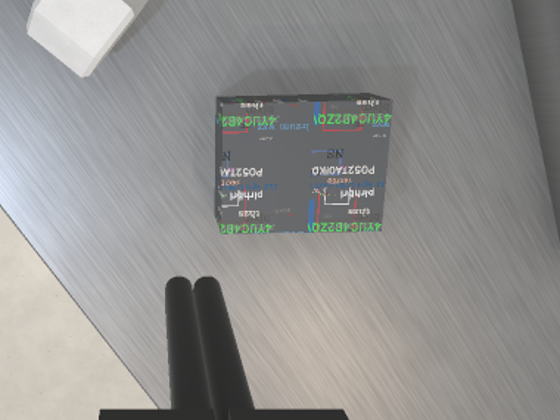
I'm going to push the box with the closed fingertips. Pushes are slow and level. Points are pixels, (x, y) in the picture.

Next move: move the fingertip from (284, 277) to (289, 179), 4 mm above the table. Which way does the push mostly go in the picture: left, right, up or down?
up

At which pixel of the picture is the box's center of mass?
(296, 162)

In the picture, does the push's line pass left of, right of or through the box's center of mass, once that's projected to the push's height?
Through it

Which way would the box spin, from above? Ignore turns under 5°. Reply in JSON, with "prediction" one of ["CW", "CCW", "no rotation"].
{"prediction": "no rotation"}
